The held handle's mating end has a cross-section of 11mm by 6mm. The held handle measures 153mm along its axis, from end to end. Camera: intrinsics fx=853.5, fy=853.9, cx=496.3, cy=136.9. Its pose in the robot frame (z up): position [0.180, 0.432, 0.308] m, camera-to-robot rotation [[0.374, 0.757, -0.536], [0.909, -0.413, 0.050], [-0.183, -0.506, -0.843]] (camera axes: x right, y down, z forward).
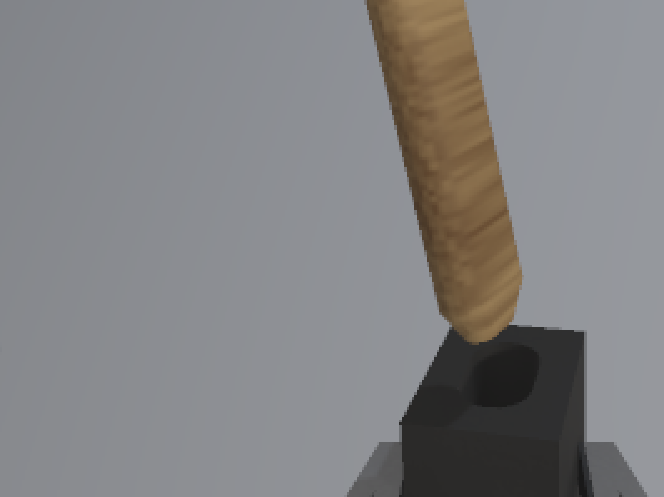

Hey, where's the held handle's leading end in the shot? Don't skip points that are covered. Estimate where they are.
[489, 327]
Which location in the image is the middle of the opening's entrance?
[500, 373]
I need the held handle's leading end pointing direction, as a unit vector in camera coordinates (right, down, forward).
[0.20, 0.95, 0.23]
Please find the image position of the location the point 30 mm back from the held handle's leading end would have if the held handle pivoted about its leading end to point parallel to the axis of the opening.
[480, 46]
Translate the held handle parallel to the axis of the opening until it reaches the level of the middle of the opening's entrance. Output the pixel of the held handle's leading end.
[491, 394]
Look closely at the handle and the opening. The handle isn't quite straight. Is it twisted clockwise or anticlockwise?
clockwise
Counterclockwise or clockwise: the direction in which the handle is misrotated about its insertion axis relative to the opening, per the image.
clockwise
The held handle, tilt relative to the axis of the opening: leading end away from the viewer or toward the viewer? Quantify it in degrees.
Toward, 4°
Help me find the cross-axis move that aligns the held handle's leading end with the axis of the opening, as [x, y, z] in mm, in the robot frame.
[-2.6, 1.6, -2.9]
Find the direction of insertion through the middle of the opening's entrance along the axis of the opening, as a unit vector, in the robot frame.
[0.58, -0.36, -0.73]
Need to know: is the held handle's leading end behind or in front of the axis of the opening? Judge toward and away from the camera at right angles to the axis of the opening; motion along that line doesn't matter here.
In front
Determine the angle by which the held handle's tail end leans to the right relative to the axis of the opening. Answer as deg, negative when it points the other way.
-10
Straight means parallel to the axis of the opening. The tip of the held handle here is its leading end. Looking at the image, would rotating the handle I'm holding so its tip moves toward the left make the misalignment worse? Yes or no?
No
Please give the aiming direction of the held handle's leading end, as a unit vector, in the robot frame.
[0.67, -0.20, -0.71]
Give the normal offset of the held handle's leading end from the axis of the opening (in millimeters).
4.2 mm
